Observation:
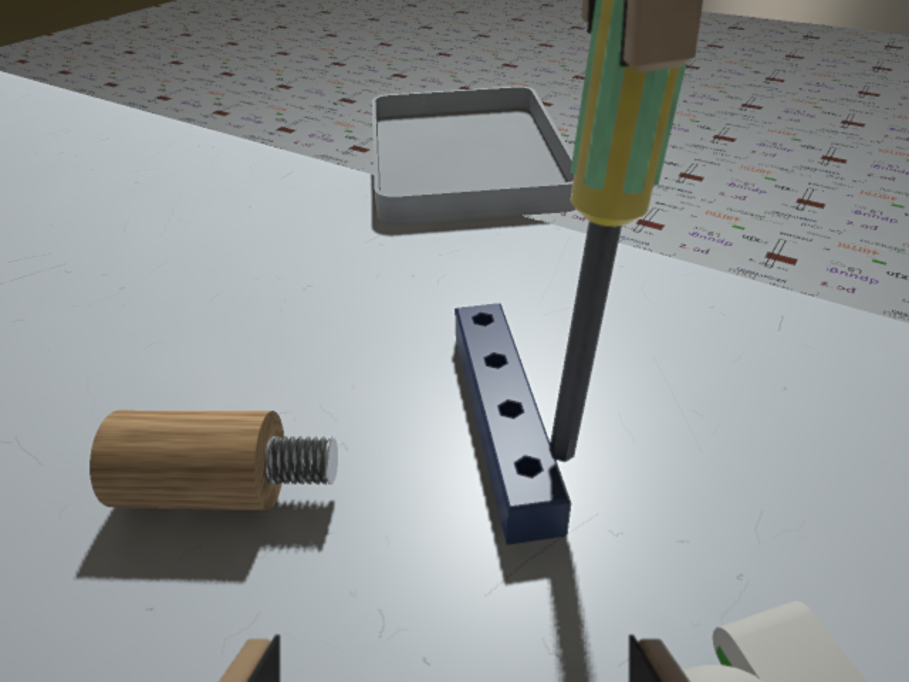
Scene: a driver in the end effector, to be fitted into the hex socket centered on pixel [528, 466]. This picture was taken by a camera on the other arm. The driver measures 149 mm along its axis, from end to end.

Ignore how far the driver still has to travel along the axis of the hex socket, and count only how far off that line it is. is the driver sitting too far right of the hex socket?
yes

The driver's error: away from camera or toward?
Away from the camera.

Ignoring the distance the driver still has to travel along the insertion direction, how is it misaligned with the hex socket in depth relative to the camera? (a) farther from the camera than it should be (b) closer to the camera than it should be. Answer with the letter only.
a

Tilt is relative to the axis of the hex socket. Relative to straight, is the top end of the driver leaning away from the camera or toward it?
It leans 4 degrees away from the camera.

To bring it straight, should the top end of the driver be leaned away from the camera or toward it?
Lean it 4 degrees toward the camera.

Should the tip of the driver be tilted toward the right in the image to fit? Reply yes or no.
yes

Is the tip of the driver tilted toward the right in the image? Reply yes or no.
no
